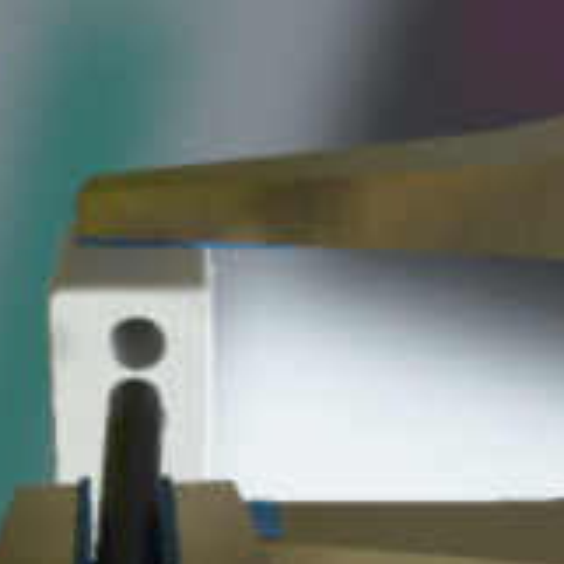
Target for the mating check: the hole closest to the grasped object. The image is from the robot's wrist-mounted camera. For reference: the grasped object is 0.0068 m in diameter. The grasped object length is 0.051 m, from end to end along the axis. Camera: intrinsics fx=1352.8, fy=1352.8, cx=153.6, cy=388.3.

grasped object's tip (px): [134, 402]
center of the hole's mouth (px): [137, 343]
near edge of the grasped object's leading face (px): [136, 377]
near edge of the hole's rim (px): [139, 316]
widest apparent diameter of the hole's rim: 59 px
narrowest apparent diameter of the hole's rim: 54 px
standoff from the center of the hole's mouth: 14.3 mm
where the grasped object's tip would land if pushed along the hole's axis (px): [138, 354]
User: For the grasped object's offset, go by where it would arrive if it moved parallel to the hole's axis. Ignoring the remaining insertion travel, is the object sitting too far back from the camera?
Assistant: Yes.
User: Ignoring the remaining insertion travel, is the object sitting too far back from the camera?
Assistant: Yes.
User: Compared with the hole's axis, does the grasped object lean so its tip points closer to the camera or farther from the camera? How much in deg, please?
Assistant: 0 degrees
